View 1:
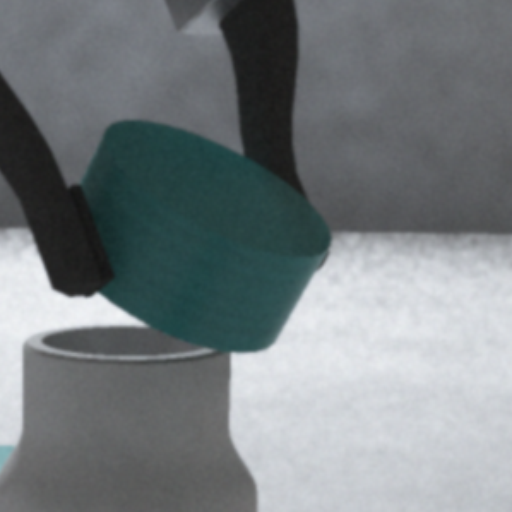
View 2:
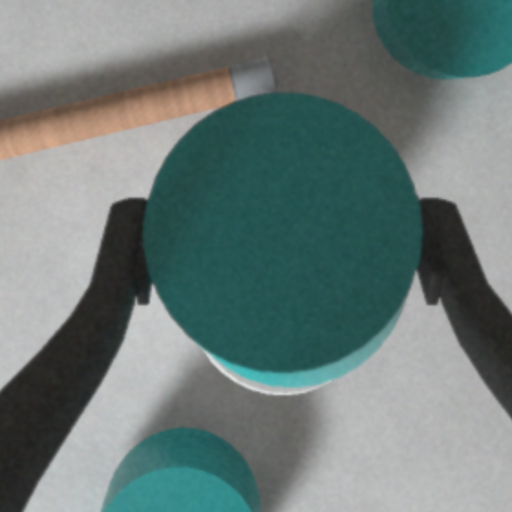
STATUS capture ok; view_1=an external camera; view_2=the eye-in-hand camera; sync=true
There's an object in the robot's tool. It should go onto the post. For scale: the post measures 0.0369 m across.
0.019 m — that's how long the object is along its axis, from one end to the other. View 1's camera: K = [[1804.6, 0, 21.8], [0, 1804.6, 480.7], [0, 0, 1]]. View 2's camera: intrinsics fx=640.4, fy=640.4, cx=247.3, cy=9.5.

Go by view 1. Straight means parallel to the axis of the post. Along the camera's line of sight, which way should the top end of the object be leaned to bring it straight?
Away from the camera

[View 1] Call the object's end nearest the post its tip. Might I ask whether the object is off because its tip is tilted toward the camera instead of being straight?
No

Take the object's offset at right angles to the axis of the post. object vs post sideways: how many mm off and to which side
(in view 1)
7.0 mm, right

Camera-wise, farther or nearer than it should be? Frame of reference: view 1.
Nearer
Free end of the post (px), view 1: (126,340)
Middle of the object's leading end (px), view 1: (168,282)
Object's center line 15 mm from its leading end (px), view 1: (207,207)
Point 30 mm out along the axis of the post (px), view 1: (129,169)
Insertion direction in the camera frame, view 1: [0.00, 0.97, 0.25]
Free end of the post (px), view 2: (283,293)
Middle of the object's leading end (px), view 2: (288,249)
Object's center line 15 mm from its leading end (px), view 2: (281,223)
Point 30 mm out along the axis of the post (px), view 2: (300,356)
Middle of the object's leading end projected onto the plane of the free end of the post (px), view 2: (283,235)
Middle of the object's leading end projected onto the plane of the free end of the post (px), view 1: (167,349)

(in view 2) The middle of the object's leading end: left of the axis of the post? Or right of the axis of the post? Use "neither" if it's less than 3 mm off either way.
neither
